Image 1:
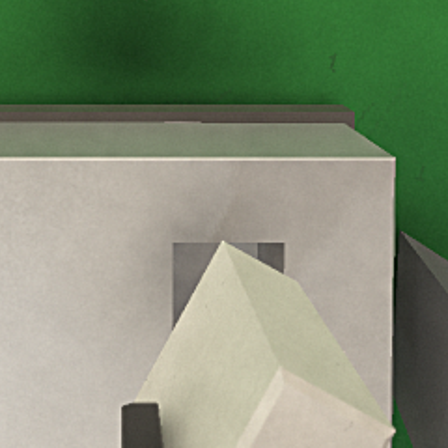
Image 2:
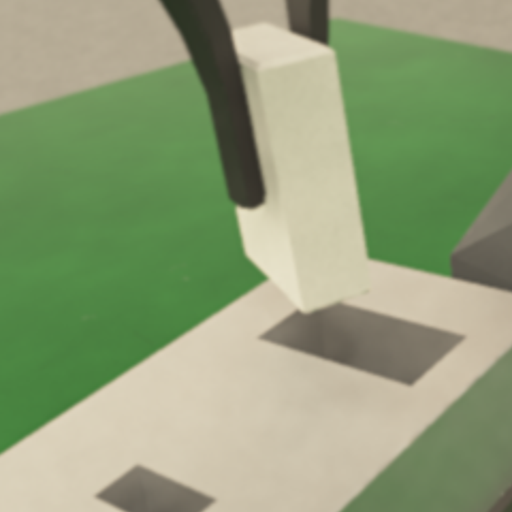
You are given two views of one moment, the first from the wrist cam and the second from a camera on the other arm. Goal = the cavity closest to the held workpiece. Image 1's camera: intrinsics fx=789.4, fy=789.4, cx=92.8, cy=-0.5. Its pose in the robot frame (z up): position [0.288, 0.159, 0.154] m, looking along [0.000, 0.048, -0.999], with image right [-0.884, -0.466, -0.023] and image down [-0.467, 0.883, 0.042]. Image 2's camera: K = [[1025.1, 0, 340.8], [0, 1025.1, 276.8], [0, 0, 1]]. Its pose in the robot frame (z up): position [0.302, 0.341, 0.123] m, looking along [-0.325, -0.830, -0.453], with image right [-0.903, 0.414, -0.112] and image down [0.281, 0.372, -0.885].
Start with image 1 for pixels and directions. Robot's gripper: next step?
Tilt the held workpiece's back end 3° away from the camera, pivoting on its leading end. Roll it 29° counterclockwise, as seen from its back end. Move the held workpiece 2.3 mm right and 7.2 mm away from the camera. Then slide it straight in.
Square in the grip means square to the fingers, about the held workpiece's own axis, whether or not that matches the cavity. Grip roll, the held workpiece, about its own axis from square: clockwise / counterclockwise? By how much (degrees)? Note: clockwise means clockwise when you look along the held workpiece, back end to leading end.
29° clockwise
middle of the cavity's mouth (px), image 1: (228,347)
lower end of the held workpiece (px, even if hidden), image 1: (211,346)
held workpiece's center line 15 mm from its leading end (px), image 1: (226,401)
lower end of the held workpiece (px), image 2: (306,275)
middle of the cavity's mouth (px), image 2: (359,337)
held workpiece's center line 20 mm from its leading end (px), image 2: (284,161)
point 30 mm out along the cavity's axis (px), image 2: (339,172)
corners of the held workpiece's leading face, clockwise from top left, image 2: (253,259), (305,242), (365,293), (307,313)
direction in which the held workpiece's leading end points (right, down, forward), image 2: [0.15, 0.89, 0.43]
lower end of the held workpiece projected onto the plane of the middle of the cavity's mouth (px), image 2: (315,340)
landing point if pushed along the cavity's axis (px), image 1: (200,306)
